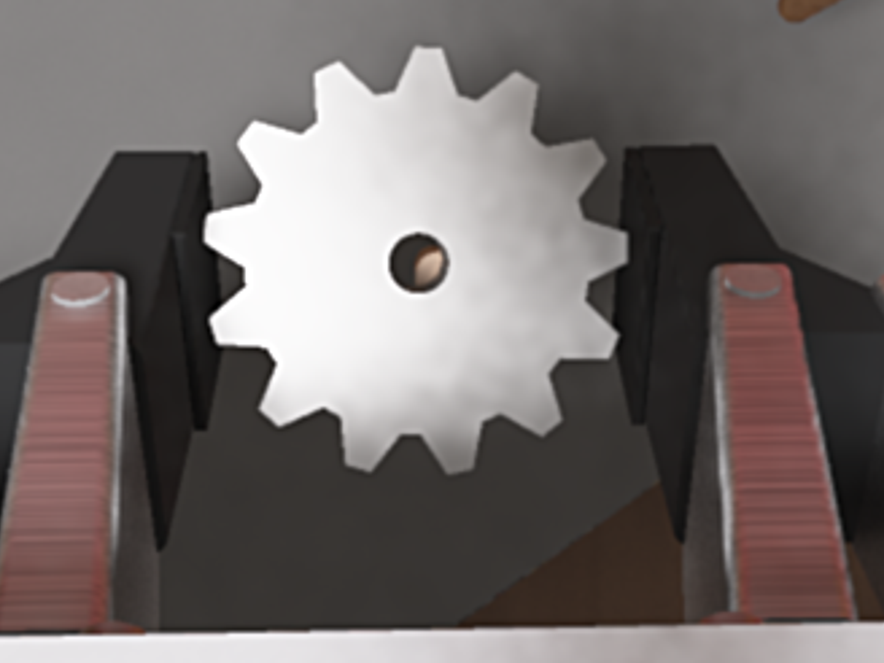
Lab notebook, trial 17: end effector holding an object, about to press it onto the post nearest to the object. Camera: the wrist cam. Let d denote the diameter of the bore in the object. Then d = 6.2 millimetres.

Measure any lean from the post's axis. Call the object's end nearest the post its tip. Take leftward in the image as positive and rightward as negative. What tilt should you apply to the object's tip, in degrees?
-2°

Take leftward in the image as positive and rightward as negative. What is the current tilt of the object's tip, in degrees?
2°

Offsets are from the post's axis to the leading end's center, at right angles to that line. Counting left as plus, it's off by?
2.9 mm

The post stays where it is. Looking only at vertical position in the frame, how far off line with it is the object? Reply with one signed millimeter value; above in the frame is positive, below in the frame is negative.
+2.1 mm

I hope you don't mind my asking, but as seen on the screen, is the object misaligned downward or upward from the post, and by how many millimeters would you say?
Upward, 2.1 mm
